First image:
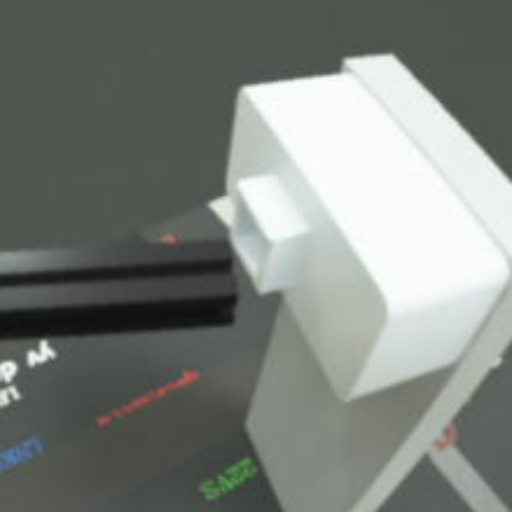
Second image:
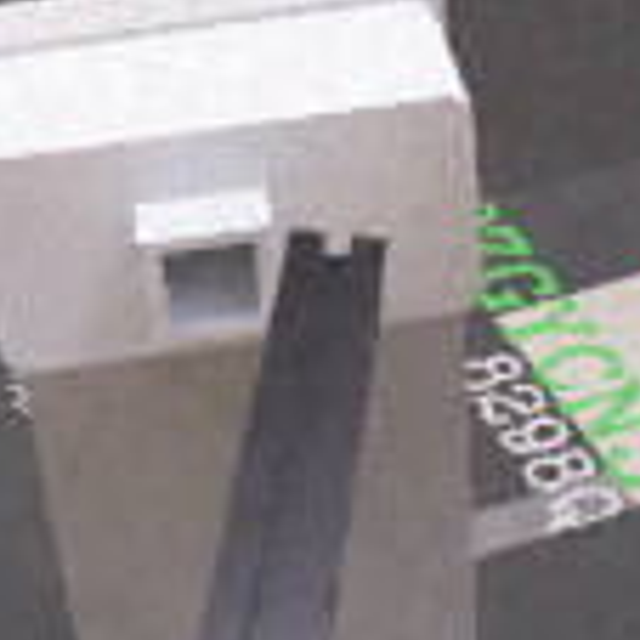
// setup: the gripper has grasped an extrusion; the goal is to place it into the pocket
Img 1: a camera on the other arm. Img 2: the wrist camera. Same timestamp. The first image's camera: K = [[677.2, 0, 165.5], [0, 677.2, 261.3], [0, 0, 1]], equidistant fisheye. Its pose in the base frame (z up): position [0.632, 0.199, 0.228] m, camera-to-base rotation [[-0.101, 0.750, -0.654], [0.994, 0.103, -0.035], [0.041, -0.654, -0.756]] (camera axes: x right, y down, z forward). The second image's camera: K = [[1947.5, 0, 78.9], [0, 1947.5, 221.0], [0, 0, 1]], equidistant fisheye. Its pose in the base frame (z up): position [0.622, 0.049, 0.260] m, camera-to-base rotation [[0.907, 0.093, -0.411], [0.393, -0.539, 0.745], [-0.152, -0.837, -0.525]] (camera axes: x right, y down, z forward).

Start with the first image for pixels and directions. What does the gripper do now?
Swing the extrusion's back end 9 degrees toward the bottom of the picture and 10 degrees toward the viewer, pivoting on its leading end. Roll it 7 degrees anticlockwise, as seen from its back end. Shift the extrusion 7 mm toward the top of the picture and 13 mm away from the viewer. Then guide it straight in.
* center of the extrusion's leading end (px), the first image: [231, 282]
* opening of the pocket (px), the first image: [248, 238]
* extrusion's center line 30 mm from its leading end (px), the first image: [39, 295]
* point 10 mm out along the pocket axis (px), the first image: [195, 250]
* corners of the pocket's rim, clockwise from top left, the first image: [240, 197], [264, 239], [255, 278], [233, 237]
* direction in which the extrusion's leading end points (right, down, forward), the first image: [1.00, -0.06, 0.05]
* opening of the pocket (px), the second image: [211, 287]
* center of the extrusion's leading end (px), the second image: [336, 272]
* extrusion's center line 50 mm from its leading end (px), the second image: [268, 631]
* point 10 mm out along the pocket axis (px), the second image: [218, 341]
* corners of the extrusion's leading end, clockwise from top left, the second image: [290, 228], [387, 238], [381, 315], [286, 305]
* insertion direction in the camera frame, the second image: [-0.02, -0.53, 0.85]
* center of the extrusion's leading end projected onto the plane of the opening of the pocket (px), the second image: [325, 224]
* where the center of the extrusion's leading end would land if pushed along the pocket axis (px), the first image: [284, 269]
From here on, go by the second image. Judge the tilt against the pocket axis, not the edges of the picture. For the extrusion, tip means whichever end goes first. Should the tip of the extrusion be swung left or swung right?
It should be swung left.
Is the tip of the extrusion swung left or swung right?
It's swung right.
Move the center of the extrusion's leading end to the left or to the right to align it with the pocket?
left
